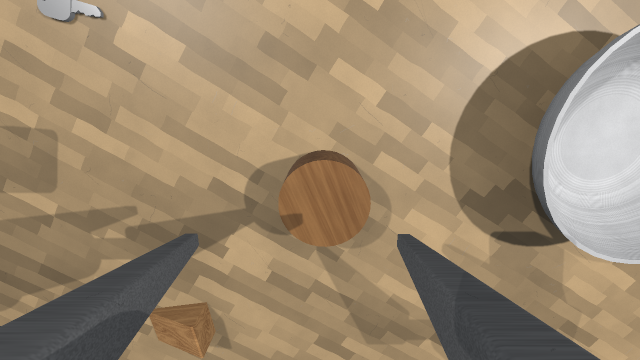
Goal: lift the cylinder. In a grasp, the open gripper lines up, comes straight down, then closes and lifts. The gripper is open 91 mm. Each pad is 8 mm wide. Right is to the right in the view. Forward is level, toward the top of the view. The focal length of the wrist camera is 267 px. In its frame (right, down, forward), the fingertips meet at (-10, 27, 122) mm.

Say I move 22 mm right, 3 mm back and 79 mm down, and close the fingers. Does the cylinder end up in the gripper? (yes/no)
yes
